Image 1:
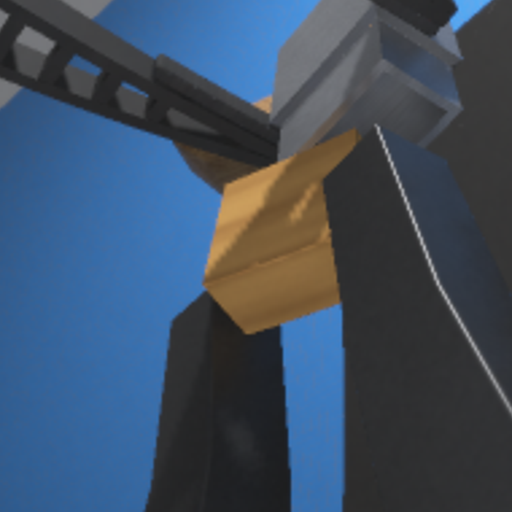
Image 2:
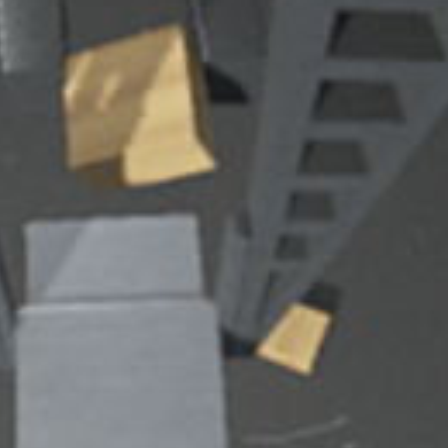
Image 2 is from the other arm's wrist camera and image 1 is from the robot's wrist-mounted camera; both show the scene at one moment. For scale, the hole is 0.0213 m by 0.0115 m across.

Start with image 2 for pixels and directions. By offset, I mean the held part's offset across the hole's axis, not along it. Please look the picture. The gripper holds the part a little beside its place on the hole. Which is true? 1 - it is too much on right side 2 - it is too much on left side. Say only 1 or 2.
1
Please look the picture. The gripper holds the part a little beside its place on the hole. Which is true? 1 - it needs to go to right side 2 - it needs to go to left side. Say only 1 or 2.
2
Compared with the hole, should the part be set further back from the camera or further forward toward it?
Further back
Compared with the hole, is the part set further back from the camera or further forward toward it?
Further forward
